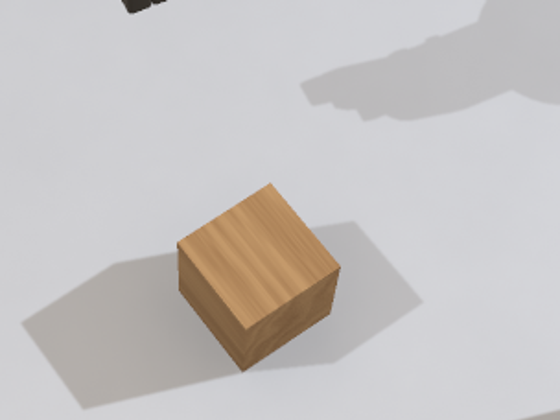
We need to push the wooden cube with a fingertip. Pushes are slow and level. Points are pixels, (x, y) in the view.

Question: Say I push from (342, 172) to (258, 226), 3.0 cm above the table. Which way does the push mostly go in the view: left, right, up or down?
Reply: left

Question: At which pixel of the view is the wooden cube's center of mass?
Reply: (256, 279)

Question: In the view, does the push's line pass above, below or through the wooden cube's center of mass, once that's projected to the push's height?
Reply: Above it

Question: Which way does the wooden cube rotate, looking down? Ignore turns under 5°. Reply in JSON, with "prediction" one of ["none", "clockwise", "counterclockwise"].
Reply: {"prediction": "counterclockwise"}
